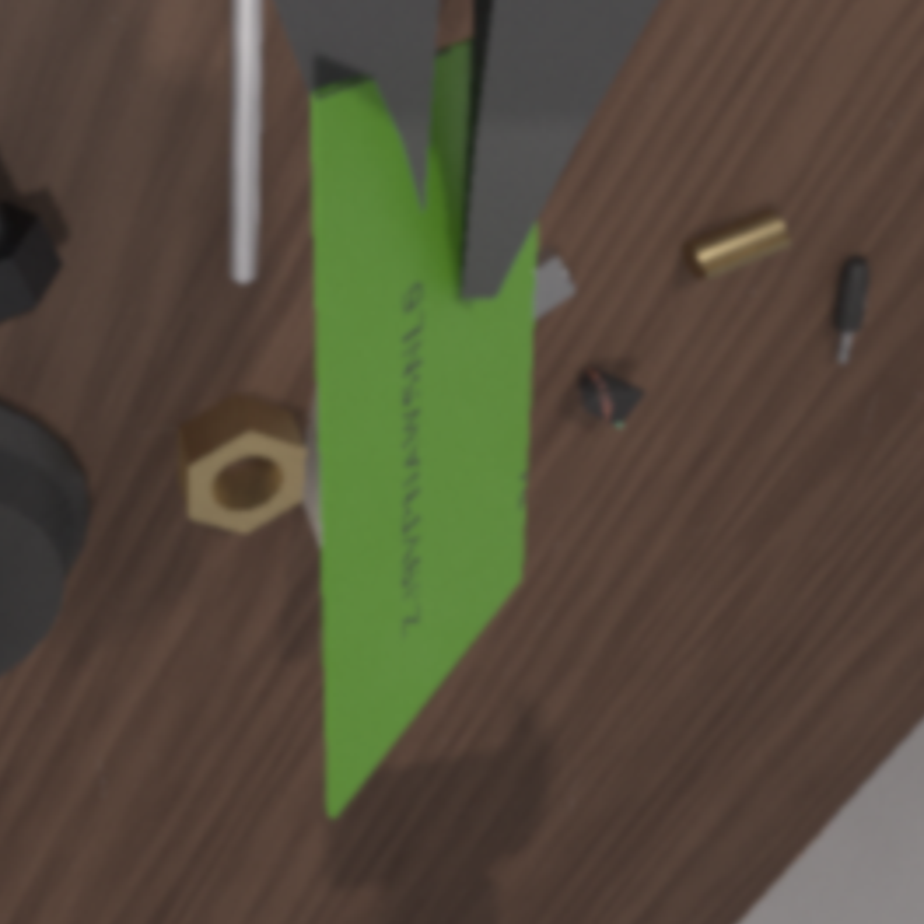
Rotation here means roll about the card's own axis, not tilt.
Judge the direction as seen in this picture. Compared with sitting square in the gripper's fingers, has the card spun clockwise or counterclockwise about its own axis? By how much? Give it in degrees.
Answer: 31 degrees clockwise
